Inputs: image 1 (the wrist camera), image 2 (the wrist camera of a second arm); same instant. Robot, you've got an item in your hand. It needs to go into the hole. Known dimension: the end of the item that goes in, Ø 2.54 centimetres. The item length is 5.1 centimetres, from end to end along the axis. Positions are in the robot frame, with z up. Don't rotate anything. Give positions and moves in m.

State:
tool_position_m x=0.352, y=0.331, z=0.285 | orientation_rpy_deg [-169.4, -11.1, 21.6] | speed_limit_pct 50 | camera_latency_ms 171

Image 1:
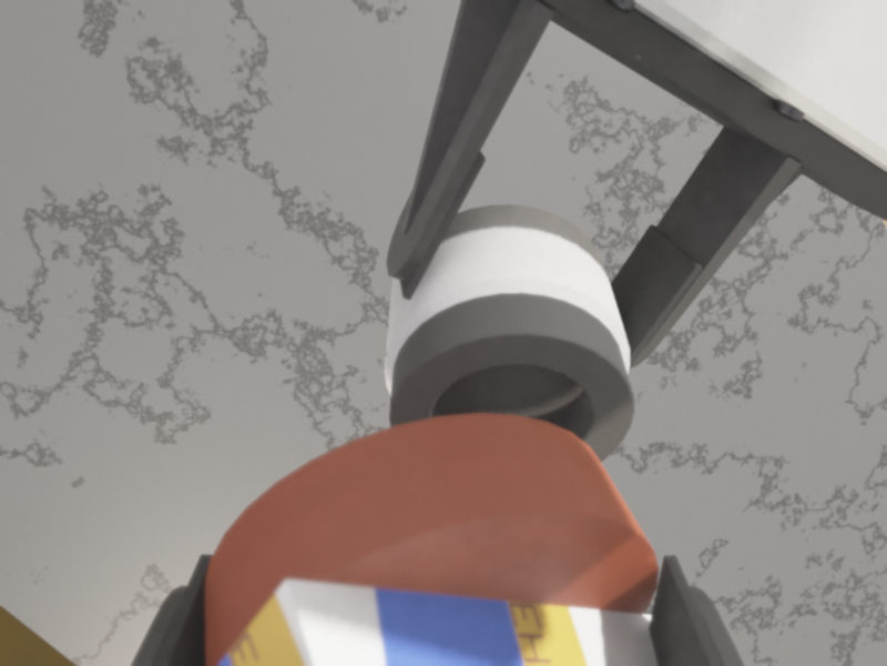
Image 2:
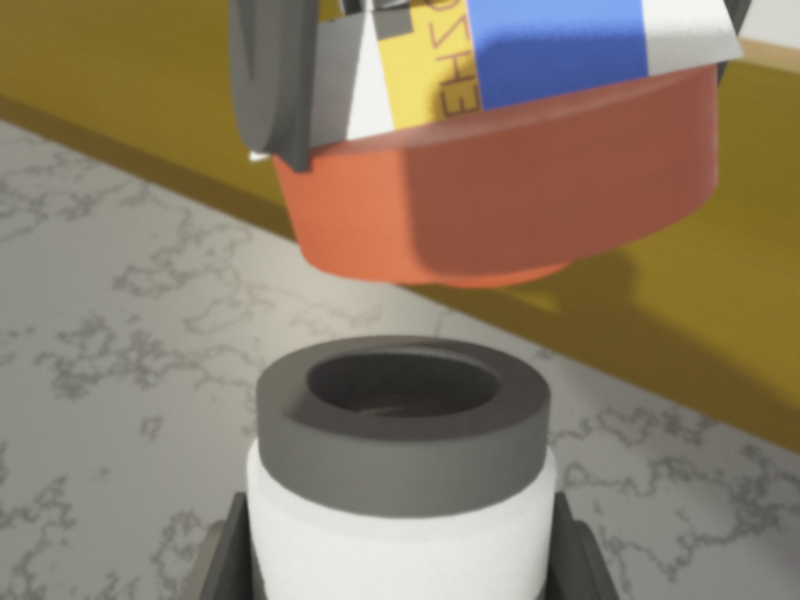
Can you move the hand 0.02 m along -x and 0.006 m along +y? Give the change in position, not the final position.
x=-0.020, y=0.006, z=0.000
